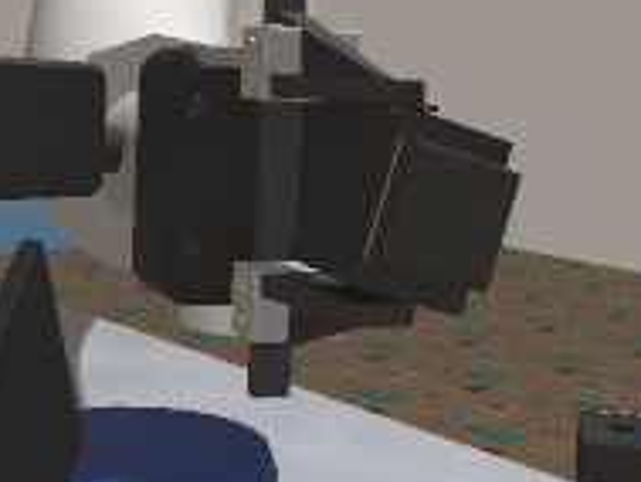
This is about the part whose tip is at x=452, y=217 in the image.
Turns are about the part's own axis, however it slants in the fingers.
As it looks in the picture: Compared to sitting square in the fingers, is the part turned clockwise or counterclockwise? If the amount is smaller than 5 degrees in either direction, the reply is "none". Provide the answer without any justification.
Clockwise
